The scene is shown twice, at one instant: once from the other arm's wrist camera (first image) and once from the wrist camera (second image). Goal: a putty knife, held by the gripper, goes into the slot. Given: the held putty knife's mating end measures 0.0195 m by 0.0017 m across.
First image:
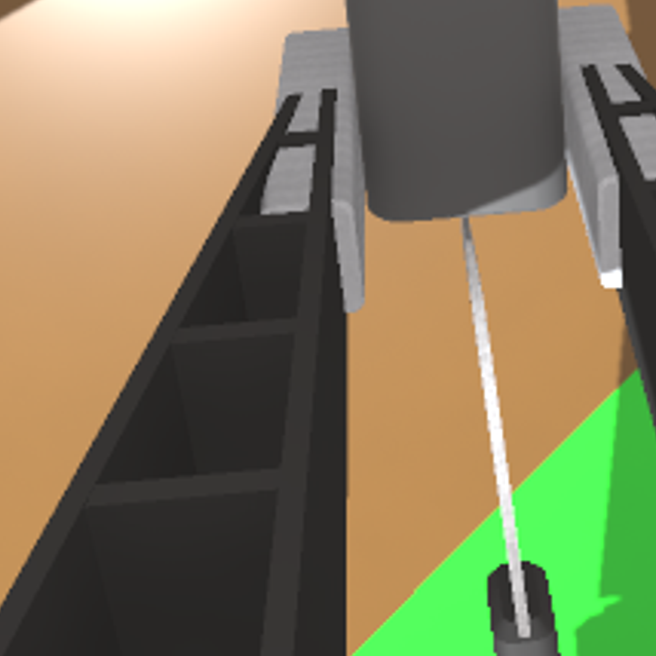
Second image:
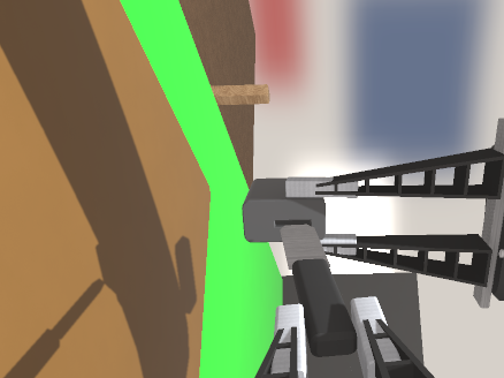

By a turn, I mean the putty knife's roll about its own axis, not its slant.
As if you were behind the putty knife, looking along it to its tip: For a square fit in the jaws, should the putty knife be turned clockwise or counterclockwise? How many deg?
counterclockwise, 5 degrees
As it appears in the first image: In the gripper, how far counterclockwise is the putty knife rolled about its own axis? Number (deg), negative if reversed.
5
